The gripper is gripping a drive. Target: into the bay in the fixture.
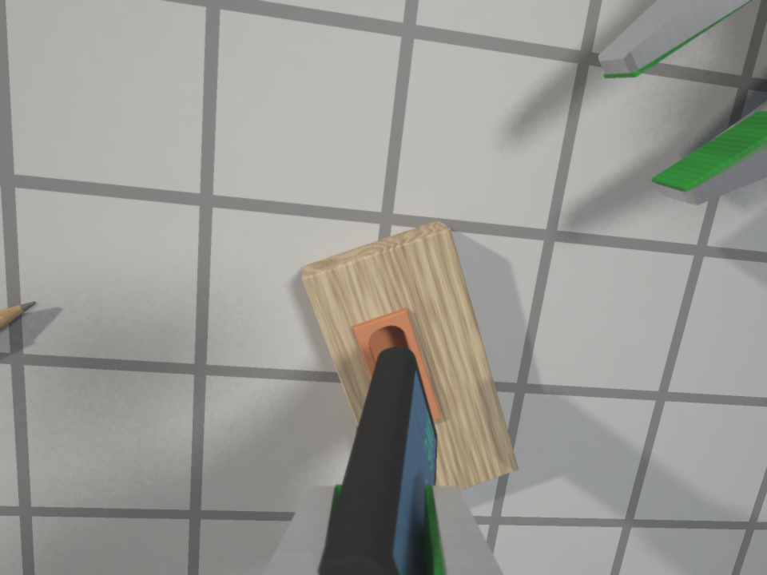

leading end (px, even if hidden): [407, 398]
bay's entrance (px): [399, 375]
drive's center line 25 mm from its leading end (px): [399, 462]
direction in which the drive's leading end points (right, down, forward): [0.11, -0.32, 0.94]
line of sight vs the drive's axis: 31°
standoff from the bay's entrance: 20 mm
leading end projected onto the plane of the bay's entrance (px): [396, 367]
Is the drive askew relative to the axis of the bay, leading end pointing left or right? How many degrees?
right, 14°
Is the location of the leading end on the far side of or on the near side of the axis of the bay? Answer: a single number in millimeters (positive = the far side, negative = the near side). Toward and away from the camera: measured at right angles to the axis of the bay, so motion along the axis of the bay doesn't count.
-3
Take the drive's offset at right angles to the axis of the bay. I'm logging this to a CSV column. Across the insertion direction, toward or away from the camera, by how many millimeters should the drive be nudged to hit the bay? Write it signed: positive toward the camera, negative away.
-3
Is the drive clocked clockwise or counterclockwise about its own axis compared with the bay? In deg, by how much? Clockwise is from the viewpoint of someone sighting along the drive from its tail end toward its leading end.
clockwise, 2°
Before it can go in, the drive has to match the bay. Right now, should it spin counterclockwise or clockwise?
counterclockwise
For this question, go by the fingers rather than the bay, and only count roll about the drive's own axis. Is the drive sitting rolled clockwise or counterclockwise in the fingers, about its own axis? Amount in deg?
counterclockwise, 15°
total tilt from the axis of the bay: 14°
